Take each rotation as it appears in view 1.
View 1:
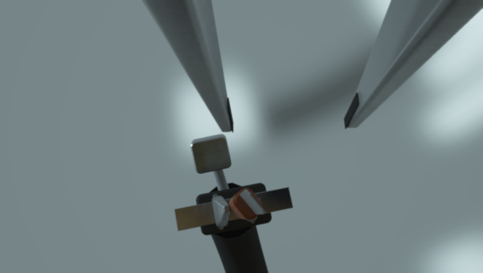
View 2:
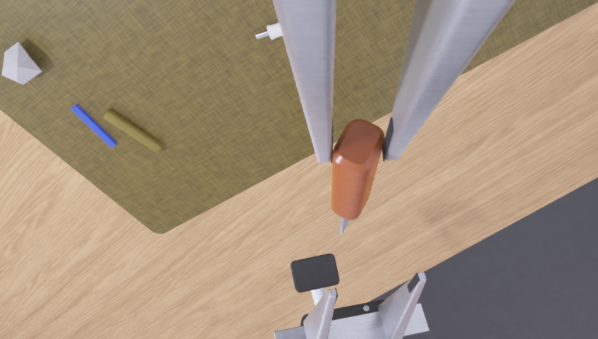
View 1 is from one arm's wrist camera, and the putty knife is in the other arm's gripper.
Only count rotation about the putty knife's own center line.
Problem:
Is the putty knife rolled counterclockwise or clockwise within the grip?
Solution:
counterclockwise
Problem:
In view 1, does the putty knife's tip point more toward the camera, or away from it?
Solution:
toward
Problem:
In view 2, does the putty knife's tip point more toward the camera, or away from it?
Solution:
away
